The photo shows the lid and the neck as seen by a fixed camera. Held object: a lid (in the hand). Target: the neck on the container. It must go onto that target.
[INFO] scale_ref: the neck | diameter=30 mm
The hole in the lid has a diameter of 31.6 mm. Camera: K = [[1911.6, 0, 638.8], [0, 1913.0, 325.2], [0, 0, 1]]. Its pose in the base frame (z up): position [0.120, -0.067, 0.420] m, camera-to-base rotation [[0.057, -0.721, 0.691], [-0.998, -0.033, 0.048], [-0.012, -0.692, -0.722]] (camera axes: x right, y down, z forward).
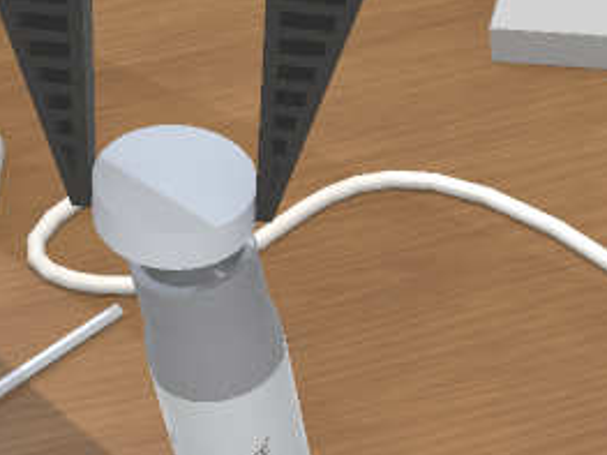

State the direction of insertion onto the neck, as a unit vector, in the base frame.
[0.00, 0.00, -1.00]

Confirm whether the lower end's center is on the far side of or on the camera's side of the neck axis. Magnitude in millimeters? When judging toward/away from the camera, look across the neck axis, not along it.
8 mm to the camera's side

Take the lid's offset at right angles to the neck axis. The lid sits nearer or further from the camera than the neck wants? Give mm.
Nearer, 8 mm.

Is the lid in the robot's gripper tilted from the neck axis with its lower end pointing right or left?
Left

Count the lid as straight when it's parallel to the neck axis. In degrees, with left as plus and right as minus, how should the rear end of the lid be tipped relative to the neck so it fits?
+10.6°

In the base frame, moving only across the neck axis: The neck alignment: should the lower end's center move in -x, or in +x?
+x

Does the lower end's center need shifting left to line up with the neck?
No

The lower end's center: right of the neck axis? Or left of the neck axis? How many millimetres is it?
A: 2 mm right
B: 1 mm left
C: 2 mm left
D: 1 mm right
C

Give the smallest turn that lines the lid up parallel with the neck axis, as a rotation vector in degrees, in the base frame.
[-11, -1, 0]

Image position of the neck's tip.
x=192, y=250

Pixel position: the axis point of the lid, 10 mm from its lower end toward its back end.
x=175, y=181

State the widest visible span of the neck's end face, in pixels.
125

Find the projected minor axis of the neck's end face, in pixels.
82

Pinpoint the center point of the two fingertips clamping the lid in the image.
x=175, y=197

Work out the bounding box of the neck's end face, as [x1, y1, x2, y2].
[130, 209, 253, 293]

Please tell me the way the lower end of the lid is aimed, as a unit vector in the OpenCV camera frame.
[-0.18, 0.68, 0.71]

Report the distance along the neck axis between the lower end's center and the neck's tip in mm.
19 mm

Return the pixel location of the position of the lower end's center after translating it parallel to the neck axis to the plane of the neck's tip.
x=190, y=275
